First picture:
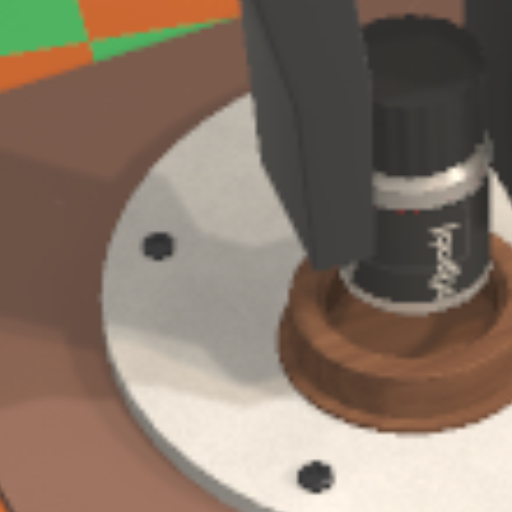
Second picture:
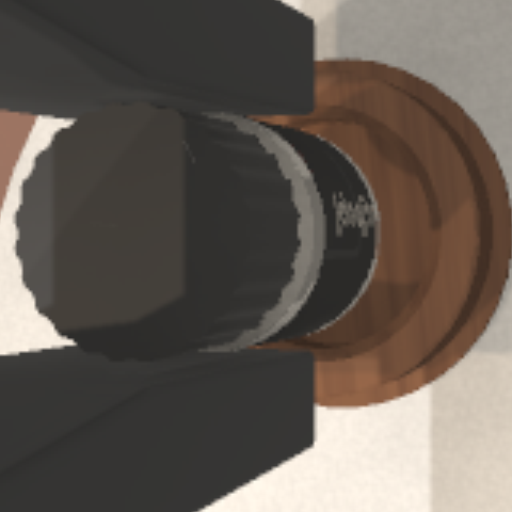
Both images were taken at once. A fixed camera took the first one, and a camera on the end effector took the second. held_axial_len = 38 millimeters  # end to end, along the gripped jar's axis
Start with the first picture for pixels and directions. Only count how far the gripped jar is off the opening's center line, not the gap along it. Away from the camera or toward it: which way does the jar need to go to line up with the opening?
away
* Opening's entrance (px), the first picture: (412, 291)
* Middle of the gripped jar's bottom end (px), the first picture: (415, 272)
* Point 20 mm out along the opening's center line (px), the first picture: (409, 184)
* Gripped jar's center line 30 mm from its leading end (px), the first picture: (410, 107)
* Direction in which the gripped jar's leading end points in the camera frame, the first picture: [0.02, 0.74, 0.67]
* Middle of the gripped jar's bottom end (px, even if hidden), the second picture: (285, 233)
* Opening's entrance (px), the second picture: (314, 233)
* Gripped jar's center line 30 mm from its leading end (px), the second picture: (169, 232)
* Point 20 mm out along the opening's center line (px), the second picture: (249, 233)
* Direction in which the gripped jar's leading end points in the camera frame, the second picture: [0.35, 0.00, 0.94]
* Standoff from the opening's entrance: 5 mm
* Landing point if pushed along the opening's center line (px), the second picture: (300, 233)
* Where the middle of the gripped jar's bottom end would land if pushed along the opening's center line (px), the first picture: (416, 298)
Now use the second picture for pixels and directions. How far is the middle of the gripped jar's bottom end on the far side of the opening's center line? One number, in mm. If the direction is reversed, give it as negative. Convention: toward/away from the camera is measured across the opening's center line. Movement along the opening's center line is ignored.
2
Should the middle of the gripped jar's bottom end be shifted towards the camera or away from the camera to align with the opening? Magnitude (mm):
Towards, 2 mm
